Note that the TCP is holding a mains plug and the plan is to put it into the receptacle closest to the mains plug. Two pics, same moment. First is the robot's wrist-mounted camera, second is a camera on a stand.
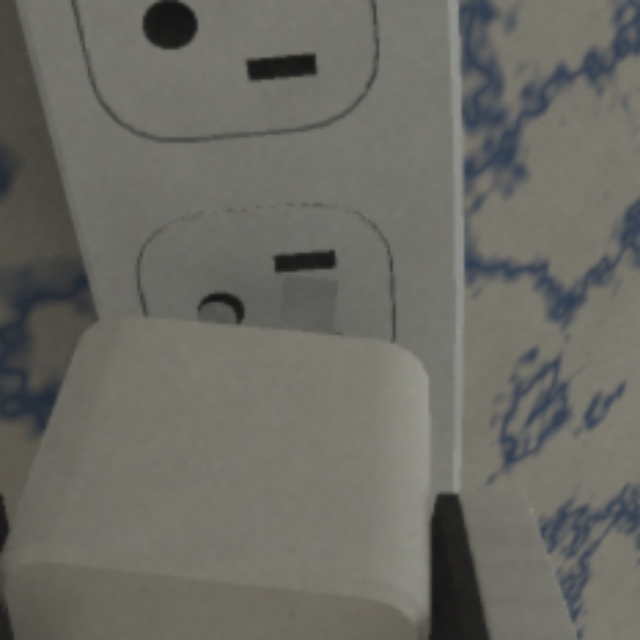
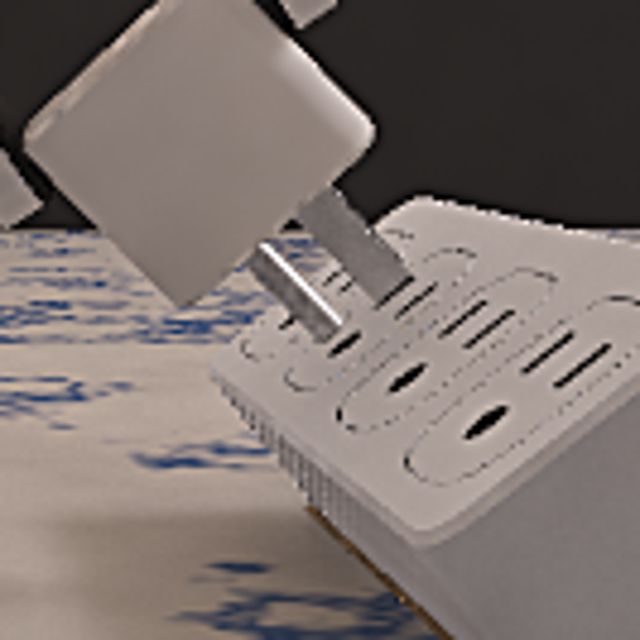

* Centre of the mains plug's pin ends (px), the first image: (265, 319)
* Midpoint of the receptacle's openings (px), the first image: (268, 307)
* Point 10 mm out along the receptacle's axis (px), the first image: (267, 358)
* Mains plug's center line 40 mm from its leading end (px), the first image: (223, 571)
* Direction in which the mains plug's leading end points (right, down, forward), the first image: [0.15, -0.71, 0.69]
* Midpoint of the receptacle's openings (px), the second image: (377, 318)
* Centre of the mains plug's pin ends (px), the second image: (364, 306)
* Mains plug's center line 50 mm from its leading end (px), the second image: (119, 54)
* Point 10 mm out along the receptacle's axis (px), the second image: (333, 264)
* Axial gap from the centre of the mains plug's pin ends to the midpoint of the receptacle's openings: 3 mm
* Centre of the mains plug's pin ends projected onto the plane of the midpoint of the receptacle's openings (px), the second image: (375, 320)
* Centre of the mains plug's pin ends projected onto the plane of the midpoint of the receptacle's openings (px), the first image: (266, 307)

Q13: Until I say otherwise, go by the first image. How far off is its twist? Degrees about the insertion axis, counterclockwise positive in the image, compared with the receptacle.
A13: -8.8

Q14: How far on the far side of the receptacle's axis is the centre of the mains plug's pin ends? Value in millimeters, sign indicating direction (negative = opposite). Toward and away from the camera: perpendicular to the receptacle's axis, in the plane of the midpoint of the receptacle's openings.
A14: 0

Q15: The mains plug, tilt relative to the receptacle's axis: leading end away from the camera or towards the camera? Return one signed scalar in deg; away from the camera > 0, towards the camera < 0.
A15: 0.3

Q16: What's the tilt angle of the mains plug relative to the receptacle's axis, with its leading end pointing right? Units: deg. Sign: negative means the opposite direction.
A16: 5.1

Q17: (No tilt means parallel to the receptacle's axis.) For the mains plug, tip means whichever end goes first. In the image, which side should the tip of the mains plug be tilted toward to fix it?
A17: Left
